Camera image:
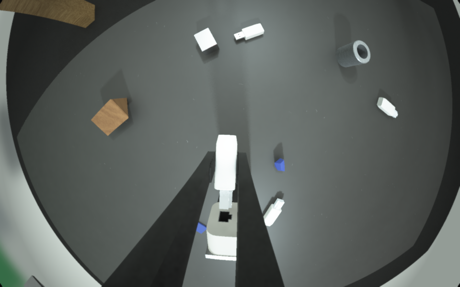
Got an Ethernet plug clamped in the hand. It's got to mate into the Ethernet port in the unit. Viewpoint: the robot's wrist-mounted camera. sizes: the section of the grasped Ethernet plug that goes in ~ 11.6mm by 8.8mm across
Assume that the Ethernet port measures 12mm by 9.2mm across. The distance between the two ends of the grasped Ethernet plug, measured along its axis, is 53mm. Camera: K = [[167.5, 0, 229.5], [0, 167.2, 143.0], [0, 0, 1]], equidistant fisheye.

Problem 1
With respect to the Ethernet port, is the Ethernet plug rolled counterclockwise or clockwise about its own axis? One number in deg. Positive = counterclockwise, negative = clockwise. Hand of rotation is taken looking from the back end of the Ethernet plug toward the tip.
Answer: +1

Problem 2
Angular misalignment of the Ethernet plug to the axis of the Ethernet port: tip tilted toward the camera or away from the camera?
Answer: toward

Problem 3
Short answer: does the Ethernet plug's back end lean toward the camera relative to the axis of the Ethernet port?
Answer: no

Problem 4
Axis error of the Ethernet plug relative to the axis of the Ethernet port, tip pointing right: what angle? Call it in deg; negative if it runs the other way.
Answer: -2

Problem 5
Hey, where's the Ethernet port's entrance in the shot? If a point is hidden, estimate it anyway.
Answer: (224, 216)

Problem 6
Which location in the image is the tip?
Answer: (224, 206)

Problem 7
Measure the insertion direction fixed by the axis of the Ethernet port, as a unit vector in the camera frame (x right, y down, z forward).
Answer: [-0.02, 0.96, 0.28]

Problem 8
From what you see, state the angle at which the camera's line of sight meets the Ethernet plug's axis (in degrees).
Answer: 71

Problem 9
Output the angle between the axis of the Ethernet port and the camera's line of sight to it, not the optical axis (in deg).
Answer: 49

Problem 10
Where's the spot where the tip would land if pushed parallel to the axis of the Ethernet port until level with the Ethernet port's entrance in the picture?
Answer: (224, 215)
